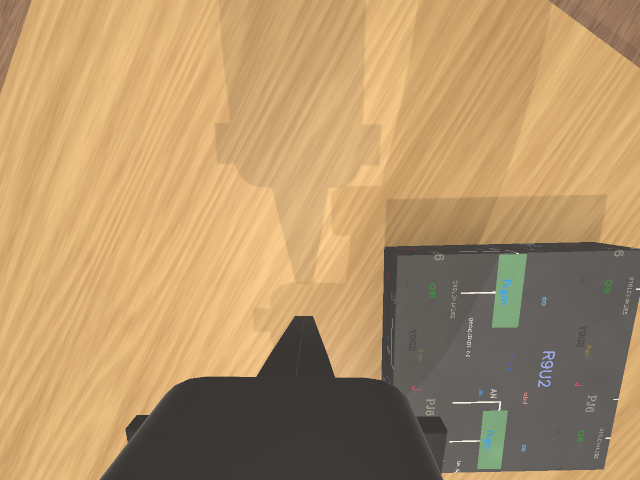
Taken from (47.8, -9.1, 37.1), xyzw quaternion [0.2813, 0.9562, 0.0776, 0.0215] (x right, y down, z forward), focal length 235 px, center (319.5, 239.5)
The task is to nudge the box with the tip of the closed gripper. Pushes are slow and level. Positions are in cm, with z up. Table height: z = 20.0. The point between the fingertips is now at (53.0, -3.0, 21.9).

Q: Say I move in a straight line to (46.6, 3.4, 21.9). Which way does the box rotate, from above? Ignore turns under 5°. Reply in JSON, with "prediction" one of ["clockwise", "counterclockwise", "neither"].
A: {"prediction": "neither"}

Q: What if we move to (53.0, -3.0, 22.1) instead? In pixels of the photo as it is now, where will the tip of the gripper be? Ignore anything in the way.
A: (303, 320)

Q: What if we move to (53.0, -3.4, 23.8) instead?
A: (297, 328)
